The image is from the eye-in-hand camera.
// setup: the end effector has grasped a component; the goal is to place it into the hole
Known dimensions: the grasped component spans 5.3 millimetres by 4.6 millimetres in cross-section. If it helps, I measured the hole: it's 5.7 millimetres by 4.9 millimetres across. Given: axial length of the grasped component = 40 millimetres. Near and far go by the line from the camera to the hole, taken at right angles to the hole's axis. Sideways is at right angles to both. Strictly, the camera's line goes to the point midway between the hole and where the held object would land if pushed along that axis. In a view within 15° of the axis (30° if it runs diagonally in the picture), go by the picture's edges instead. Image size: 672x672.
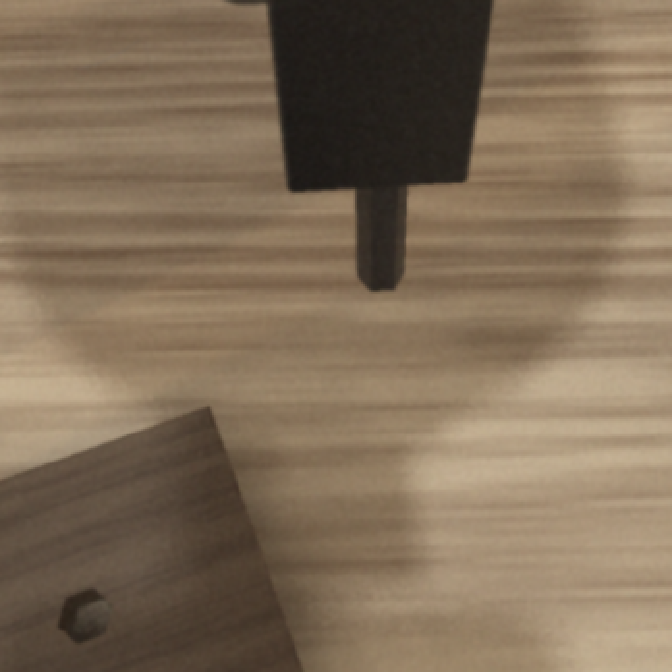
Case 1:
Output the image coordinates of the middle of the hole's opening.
(85, 615)
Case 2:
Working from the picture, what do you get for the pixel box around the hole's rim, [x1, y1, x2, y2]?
[58, 588, 112, 643]
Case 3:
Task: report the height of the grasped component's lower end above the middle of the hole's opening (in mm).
4 mm
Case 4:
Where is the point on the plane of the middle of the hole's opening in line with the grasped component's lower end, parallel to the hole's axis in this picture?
(380, 292)
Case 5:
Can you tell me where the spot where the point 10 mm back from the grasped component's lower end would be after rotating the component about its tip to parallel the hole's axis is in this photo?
(380, 226)
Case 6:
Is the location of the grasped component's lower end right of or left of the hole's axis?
right
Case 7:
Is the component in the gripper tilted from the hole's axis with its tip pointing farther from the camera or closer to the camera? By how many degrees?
closer, 9 degrees
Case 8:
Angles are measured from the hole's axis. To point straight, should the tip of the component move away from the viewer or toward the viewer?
away
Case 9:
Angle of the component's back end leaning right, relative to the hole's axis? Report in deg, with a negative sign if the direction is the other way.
+4
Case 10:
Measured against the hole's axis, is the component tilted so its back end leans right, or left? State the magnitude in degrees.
right, 4 degrees
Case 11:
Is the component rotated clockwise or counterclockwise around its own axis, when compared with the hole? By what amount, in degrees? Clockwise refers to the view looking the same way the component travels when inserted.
clockwise, 17 degrees
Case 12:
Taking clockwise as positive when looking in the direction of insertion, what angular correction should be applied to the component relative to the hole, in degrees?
-17°
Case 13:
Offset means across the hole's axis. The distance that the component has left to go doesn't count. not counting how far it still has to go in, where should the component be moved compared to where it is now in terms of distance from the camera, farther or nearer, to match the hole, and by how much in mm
nearer, 23 mm
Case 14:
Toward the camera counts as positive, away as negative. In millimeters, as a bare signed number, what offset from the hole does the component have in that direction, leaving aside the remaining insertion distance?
-23
